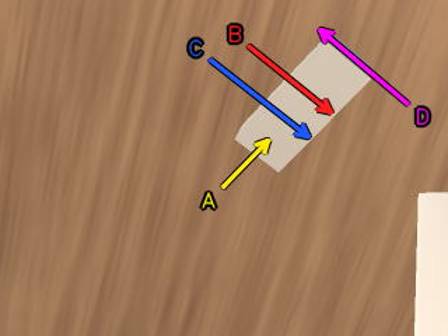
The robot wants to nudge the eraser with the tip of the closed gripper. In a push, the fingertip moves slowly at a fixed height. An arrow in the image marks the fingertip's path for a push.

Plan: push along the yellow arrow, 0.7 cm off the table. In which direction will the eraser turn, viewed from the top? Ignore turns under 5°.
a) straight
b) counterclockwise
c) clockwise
a
